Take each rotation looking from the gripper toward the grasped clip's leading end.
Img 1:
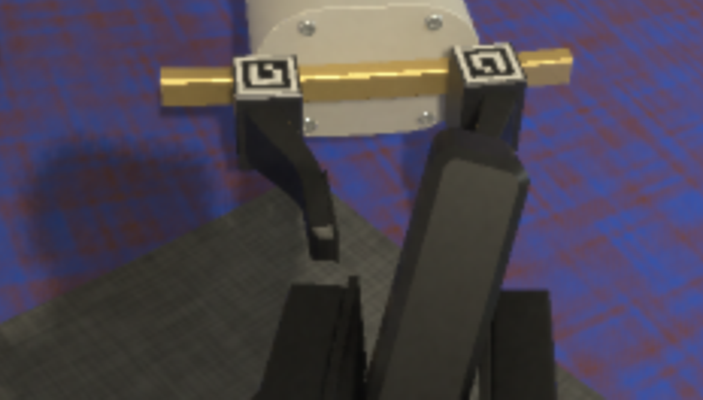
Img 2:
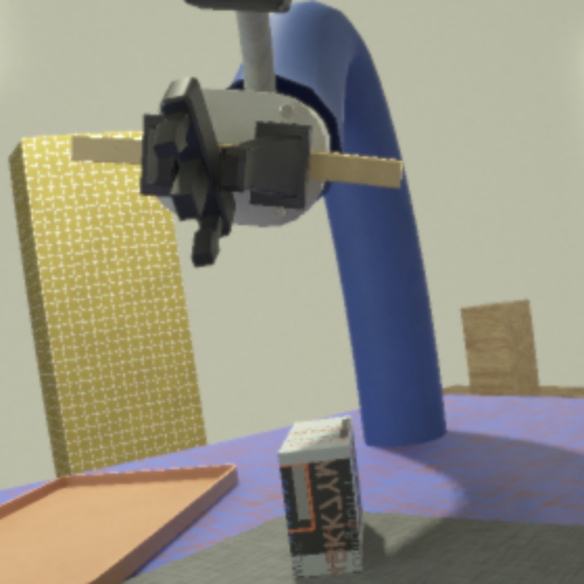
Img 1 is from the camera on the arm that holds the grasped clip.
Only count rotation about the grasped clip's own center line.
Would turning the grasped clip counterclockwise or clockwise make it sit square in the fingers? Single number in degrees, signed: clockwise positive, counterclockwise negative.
-15
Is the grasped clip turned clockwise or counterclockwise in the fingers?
Clockwise
